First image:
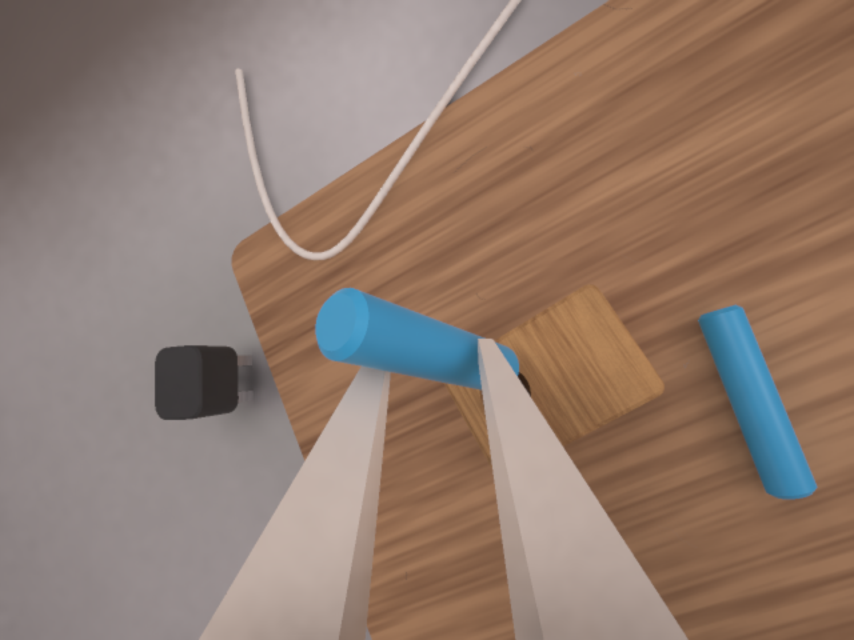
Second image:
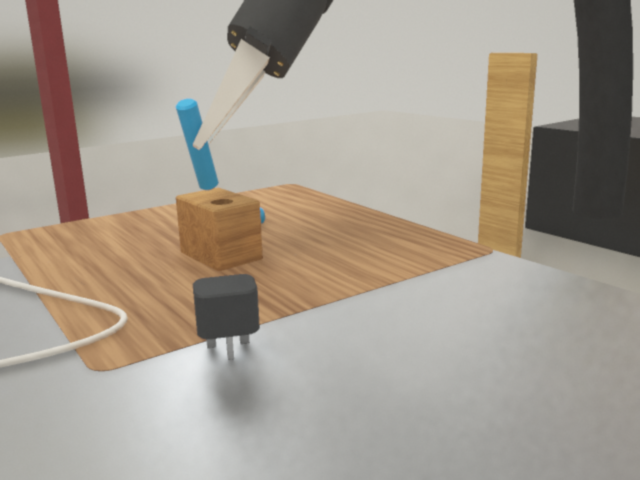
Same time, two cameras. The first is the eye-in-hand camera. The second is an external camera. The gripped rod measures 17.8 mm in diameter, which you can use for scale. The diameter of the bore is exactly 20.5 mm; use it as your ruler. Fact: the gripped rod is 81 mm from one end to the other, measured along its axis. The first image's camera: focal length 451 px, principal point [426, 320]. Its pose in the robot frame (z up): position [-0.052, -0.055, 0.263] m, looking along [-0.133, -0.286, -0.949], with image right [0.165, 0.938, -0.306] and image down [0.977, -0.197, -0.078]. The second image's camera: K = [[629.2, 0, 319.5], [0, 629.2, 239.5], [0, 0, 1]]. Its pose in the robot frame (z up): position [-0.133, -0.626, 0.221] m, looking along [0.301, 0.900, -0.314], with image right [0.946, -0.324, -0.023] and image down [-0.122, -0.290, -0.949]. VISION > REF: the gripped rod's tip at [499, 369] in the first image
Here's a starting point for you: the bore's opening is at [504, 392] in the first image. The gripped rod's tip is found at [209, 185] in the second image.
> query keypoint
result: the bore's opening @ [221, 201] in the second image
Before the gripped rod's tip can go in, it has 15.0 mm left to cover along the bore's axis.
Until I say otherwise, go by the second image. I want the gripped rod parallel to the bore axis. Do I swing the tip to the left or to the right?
Left

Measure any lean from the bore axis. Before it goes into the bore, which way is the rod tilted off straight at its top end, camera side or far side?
Camera side

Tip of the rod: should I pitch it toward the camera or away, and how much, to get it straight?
Toward, 19.2°

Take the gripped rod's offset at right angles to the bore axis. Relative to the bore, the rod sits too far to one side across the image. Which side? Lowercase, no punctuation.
left
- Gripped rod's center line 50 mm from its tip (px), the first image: [416, 345]
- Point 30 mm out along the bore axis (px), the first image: [492, 399]
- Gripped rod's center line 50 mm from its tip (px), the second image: [195, 136]
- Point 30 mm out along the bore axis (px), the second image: [219, 168]
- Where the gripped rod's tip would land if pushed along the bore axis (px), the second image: [210, 202]
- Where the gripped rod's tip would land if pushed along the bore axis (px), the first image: [505, 368]

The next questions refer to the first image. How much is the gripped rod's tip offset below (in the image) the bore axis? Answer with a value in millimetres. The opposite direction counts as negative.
-10

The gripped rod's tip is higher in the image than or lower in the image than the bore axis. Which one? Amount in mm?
Higher, 10 mm
